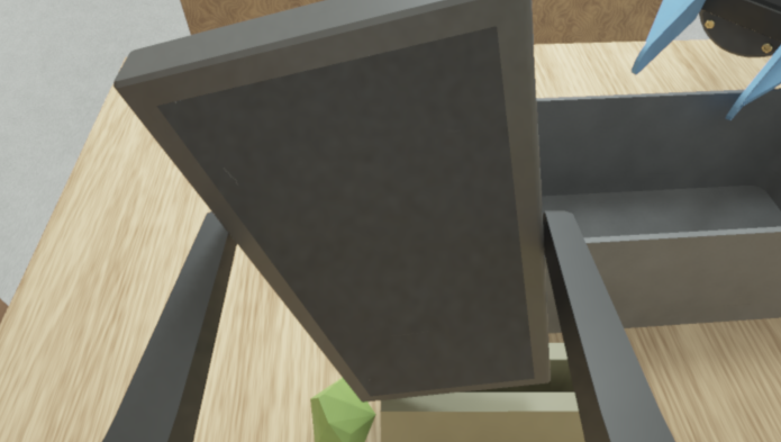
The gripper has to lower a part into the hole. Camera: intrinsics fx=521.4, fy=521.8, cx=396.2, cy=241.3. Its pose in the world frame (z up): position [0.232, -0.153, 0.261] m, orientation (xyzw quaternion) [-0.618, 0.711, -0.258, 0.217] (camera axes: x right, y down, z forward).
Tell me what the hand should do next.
Swing the part's rear end 13.6° right and 5.6° away from the camera, pivoting on its bottom. Shift the part 12.6 mm right and 10.4 mm away from the camera. Then push it straight in.
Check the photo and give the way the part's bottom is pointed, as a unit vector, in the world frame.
[-0.03, -0.25, -0.97]
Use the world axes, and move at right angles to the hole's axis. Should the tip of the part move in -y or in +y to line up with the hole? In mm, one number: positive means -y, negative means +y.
16.0
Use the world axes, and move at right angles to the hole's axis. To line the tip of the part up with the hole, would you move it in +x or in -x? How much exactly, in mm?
+x, 3.3 mm
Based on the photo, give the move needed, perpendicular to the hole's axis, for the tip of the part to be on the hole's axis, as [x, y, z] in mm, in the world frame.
[3.3, -16.0, 0.0]
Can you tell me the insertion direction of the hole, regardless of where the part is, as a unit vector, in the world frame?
[0.00, 0.00, -1.00]
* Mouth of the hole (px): (491, 375)
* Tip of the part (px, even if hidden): (451, 379)
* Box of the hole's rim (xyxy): [399, 359, 588, 392]
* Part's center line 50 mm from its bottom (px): (419, 299)
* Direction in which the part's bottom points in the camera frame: [0.24, 0.61, 0.76]
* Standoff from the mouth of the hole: 9.2 mm
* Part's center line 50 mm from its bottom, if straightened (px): (469, 294)
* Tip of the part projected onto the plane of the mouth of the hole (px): (449, 390)
